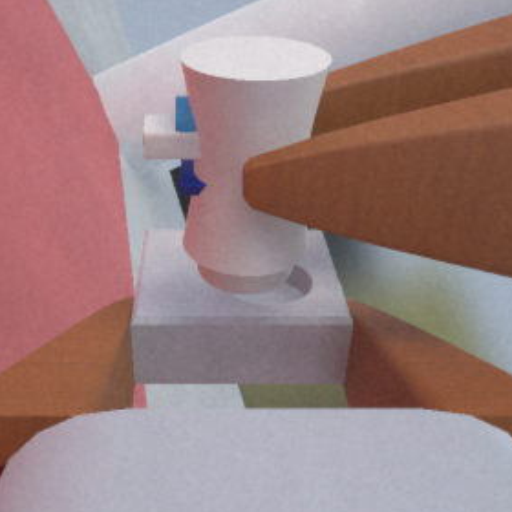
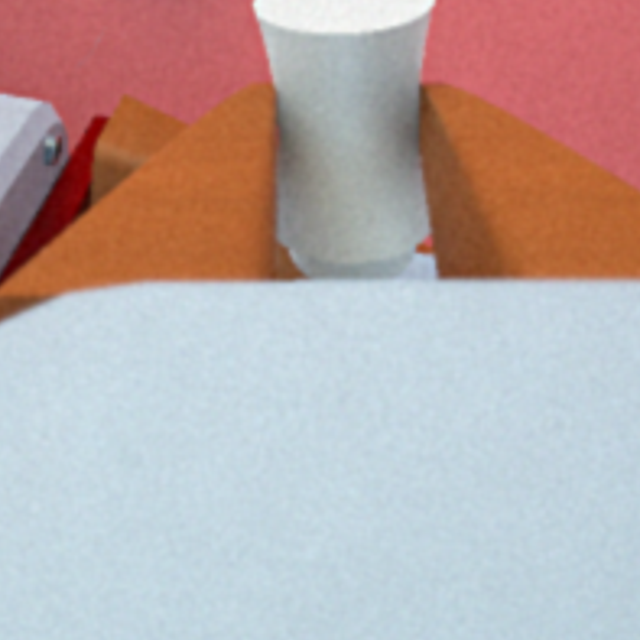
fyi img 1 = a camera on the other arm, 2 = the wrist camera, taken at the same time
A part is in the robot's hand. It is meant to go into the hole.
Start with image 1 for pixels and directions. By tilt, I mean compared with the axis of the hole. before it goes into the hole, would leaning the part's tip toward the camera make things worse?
no

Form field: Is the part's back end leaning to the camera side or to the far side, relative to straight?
The back end leans 3° to the camera side.

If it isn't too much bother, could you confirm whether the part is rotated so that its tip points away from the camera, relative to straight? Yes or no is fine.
Yes

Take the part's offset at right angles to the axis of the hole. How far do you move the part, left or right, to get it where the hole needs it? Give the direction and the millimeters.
4.5 mm right

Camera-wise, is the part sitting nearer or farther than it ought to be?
nearer

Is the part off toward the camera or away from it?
toward
